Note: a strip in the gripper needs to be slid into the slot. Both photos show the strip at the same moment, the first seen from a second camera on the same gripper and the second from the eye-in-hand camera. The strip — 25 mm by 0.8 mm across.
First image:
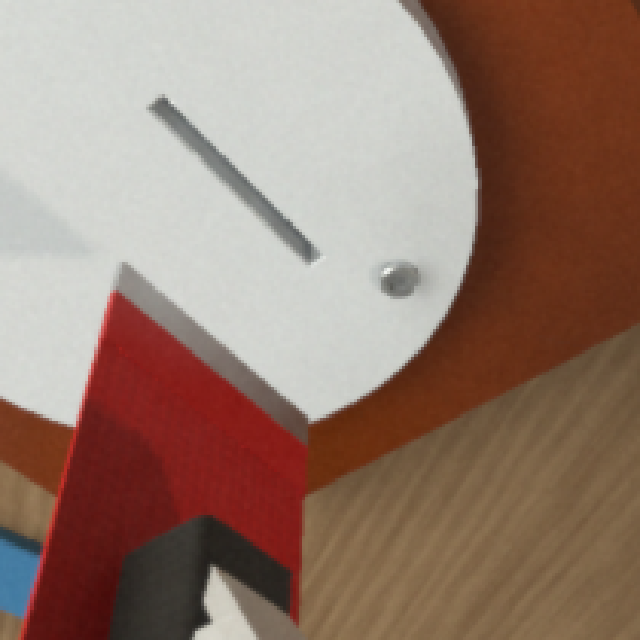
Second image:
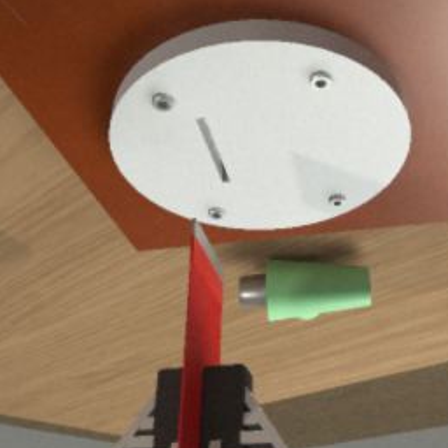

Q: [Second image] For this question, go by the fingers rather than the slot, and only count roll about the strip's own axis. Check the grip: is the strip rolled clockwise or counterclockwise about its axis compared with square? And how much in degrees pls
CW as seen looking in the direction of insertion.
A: 0°
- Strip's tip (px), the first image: (219, 346)
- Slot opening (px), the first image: (241, 187)
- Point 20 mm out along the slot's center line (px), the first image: (226, 300)
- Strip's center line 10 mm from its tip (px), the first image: (209, 423)
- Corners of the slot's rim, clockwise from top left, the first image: (149, 108), (163, 97), (323, 257), (309, 266)
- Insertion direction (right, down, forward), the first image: [0.01, -0.72, 0.69]
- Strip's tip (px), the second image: (209, 245)
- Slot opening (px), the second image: (213, 152)
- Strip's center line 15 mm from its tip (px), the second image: (206, 307)
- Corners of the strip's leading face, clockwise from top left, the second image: (192, 218), (196, 218), (223, 268), (220, 269)
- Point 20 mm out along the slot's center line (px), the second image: (210, 220)
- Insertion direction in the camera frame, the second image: [-0.01, -0.84, 0.54]
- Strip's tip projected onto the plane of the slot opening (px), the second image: (213, 152)
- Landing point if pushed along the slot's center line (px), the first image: (241, 187)
